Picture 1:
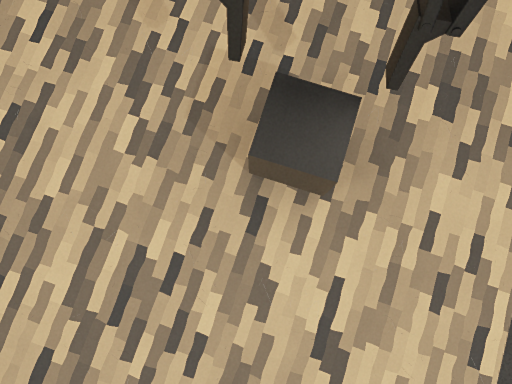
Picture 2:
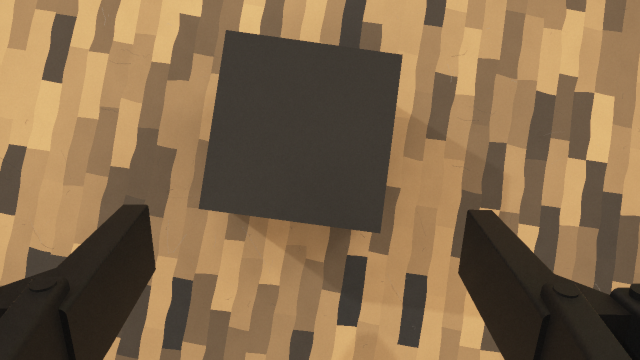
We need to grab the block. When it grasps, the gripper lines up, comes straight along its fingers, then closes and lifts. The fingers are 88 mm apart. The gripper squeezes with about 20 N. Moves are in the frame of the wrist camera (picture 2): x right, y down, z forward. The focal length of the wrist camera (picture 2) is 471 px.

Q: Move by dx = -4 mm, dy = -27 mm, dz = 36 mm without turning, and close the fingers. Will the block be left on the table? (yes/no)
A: no

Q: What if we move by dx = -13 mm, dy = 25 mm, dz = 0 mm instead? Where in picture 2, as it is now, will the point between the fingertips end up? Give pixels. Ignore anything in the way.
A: (263, 327)

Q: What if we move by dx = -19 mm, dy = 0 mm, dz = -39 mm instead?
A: (207, 265)

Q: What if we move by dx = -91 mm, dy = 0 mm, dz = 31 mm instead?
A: (50, 229)
